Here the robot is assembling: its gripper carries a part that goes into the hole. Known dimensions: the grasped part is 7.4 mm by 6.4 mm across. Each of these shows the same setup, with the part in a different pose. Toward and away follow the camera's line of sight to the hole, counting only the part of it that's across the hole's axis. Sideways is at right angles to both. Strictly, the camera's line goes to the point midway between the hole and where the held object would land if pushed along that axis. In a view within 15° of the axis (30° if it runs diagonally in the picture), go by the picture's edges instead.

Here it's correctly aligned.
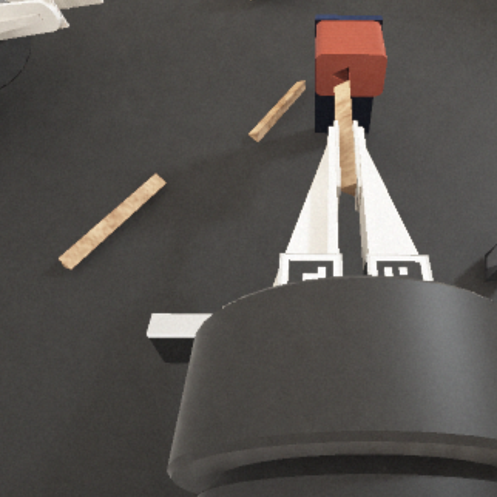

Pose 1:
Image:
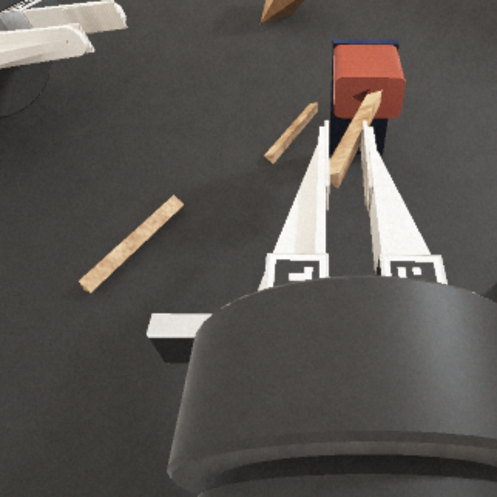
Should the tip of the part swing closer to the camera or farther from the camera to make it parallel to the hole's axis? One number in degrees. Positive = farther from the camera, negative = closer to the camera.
-9
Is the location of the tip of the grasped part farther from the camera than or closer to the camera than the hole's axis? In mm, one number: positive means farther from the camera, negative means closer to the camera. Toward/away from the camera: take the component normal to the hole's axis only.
-4.6
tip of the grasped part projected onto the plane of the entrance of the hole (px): (374, 87)

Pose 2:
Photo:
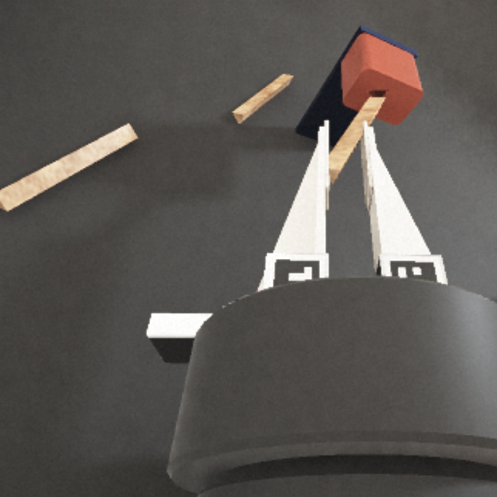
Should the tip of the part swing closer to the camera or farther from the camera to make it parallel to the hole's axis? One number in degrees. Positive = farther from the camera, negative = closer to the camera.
-16
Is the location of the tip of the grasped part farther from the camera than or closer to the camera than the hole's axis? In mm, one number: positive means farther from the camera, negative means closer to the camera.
0.1
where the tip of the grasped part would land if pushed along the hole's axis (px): (377, 95)

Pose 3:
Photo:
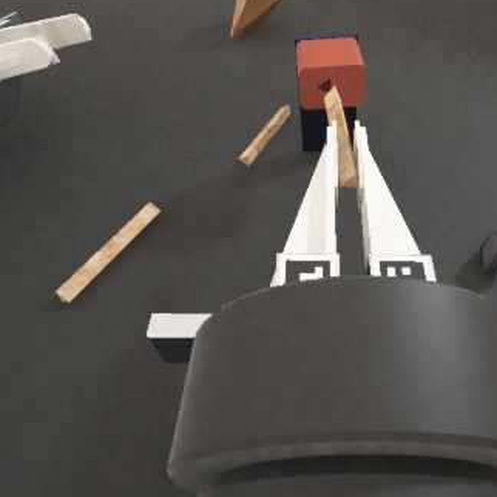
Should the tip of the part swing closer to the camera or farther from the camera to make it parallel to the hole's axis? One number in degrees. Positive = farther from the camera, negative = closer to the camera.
-1
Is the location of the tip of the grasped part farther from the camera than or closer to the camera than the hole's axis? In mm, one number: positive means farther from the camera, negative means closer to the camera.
-4.8
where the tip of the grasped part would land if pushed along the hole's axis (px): (330, 77)

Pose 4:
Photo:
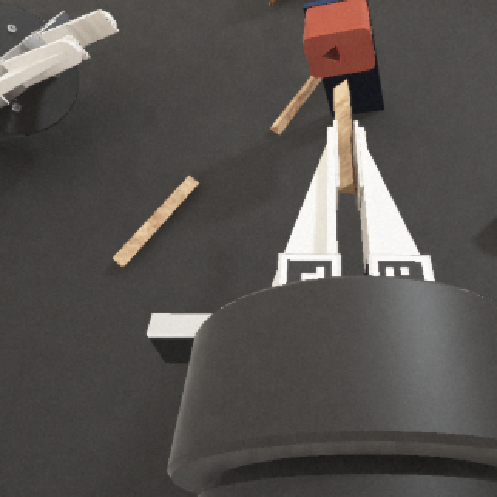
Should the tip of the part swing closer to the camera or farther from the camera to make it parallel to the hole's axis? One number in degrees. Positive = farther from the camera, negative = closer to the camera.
0
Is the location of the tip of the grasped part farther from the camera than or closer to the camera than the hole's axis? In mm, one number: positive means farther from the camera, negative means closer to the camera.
2.4
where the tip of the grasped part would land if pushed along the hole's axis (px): (342, 59)

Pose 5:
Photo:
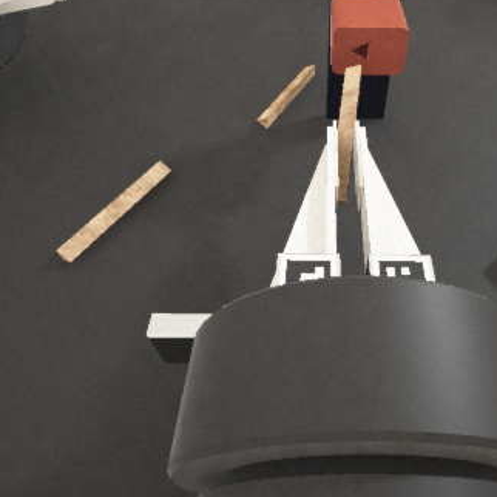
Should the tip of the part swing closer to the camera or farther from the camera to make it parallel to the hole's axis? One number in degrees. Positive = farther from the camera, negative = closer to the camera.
20
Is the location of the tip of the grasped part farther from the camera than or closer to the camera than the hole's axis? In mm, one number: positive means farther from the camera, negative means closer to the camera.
3.7
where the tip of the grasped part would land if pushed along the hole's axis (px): (354, 59)

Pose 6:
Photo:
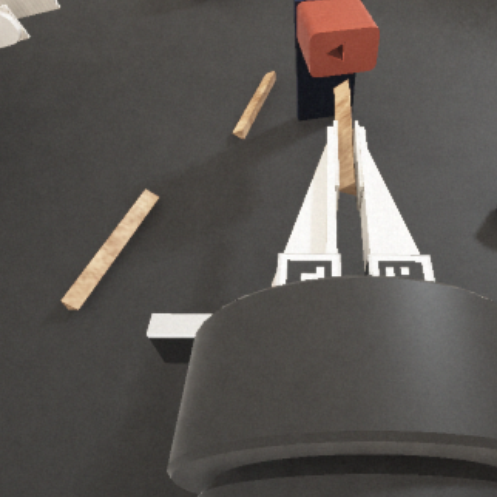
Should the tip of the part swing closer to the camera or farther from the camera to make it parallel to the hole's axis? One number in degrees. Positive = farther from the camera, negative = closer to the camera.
-5
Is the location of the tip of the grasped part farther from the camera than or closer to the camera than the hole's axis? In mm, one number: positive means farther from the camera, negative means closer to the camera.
8.4
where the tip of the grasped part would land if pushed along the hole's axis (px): (336, 70)

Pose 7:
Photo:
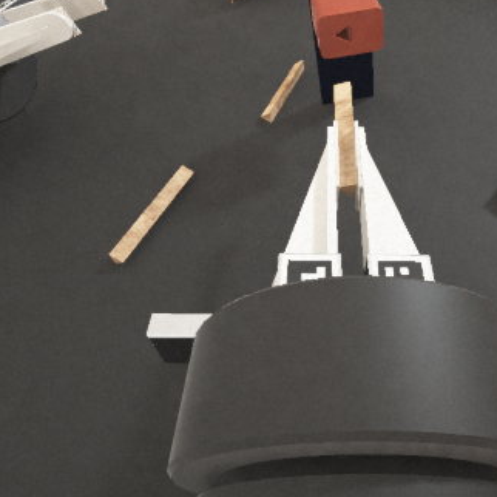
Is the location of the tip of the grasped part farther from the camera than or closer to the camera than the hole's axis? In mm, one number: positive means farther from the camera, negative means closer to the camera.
5.6
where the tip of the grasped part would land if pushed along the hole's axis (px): (332, 50)
